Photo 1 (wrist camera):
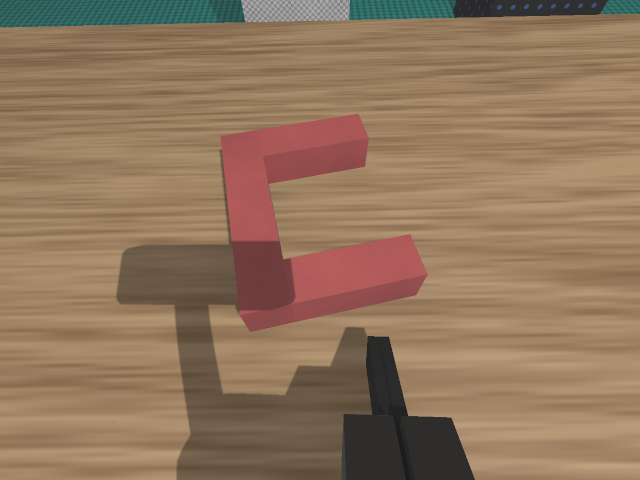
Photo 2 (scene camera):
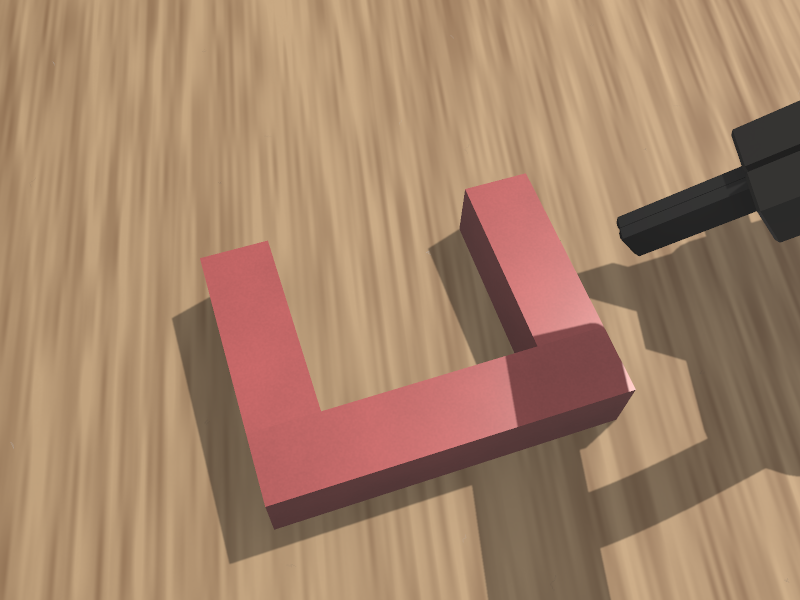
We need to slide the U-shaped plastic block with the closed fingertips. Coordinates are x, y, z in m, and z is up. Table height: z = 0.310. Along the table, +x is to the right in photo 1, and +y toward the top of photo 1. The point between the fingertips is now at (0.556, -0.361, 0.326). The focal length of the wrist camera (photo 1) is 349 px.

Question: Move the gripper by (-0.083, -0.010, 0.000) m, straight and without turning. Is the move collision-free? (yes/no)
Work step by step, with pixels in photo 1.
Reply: Path of the gripper's tip: (376, 348) to (167, 376)
Height above the table: 0.016 m to 0.016 m
Nothing is in the way.
Answer: yes

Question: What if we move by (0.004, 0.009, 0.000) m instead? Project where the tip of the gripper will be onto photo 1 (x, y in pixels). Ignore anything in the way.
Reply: (383, 328)

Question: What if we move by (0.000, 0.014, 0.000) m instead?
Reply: (374, 316)

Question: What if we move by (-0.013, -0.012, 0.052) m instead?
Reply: (357, 342)
